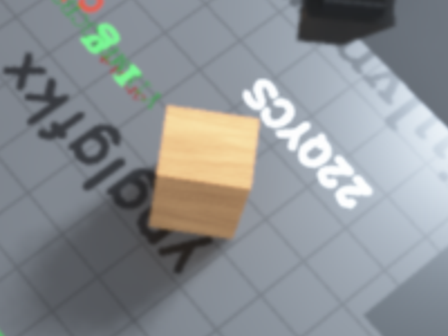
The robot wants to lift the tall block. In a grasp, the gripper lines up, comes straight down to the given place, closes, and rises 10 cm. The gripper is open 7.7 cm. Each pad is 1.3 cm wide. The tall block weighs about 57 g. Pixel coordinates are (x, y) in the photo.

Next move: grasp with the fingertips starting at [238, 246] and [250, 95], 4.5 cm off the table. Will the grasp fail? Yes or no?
No
